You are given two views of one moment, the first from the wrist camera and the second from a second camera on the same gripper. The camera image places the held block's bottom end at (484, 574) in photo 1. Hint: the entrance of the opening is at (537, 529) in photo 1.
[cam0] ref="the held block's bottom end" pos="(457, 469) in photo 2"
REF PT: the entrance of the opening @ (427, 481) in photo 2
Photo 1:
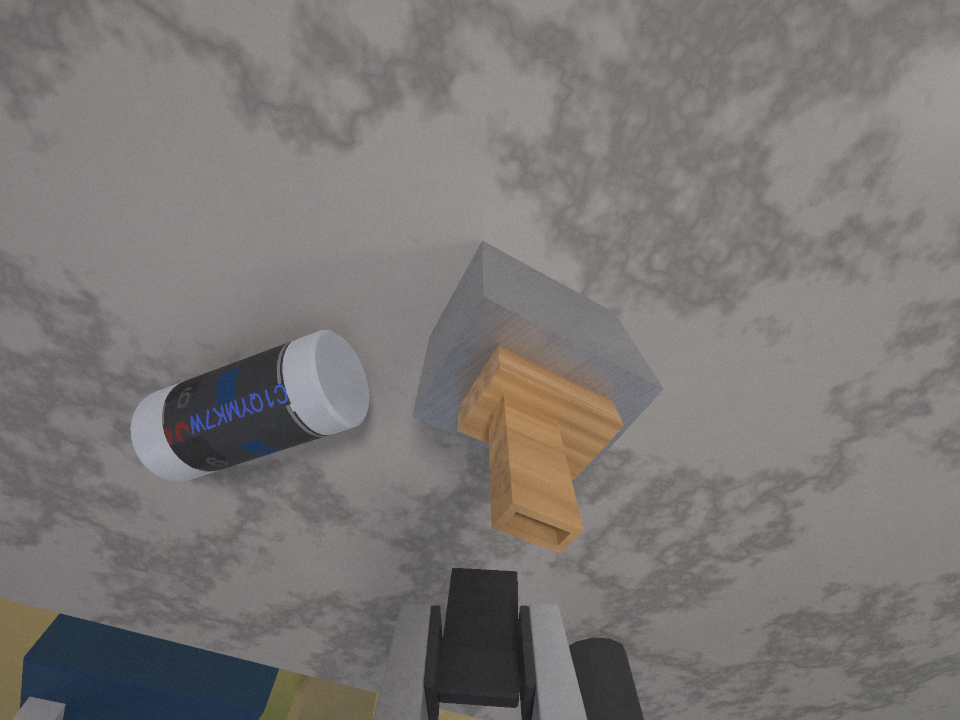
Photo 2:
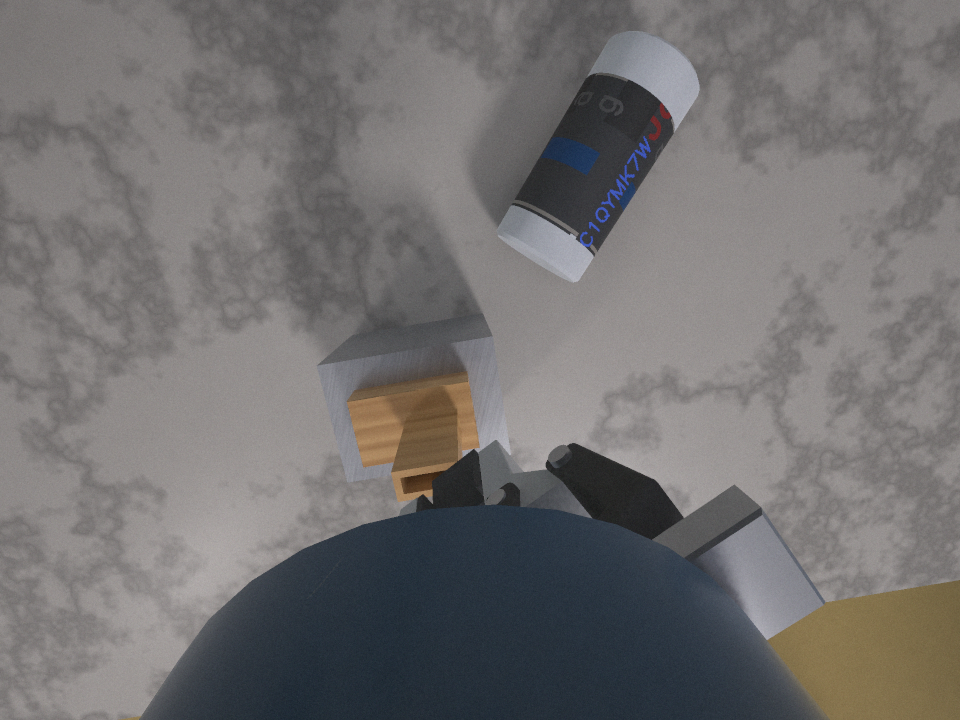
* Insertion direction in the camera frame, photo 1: [0.00, -0.51, 0.86]
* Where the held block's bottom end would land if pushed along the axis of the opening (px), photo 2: (457, 452)
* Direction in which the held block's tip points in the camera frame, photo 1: [0.06, -0.48, 0.88]
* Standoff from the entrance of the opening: 11.6 mm
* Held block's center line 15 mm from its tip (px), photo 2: (462, 496)
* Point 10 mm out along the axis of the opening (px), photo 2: (425, 498)
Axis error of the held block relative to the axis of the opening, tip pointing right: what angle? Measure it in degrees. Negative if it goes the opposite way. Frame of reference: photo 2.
-4
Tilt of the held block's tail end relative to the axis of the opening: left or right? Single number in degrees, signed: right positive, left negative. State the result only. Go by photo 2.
+4
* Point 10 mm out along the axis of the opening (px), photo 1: (542, 563)
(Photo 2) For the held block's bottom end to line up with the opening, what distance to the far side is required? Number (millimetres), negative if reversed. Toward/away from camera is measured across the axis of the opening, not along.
+11.2
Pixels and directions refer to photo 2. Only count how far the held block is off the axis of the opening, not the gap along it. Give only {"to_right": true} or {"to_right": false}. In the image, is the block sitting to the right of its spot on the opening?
{"to_right": true}
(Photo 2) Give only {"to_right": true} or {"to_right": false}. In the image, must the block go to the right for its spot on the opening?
{"to_right": false}
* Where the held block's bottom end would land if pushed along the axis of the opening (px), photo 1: (484, 534)
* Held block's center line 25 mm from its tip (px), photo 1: (478, 688)
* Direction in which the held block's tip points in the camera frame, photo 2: [-0.13, -0.24, 0.96]
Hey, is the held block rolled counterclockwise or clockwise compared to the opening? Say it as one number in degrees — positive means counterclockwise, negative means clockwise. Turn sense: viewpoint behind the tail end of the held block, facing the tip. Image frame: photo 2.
+29
